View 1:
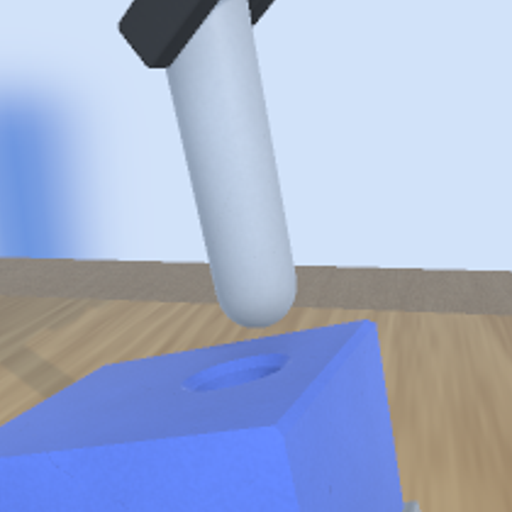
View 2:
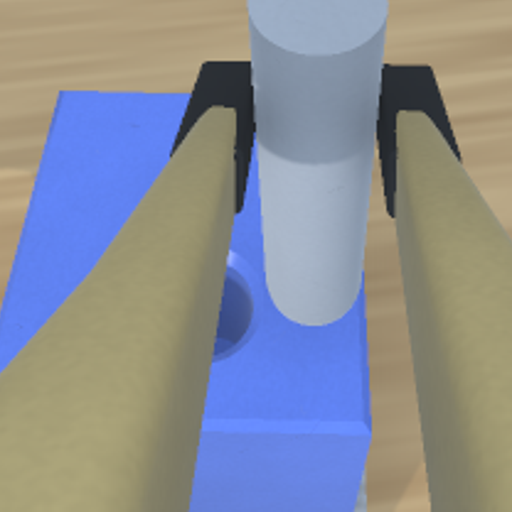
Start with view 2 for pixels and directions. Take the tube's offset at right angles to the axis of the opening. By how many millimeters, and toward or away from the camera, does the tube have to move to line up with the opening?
0.7 mm away from the camera.
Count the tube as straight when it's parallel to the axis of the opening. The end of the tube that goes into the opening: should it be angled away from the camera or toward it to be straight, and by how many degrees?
Toward the camera, 2°
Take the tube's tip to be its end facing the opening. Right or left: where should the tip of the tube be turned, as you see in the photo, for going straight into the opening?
left
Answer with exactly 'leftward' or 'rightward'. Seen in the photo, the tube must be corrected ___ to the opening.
leftward
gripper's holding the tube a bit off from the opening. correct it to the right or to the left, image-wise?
to the left
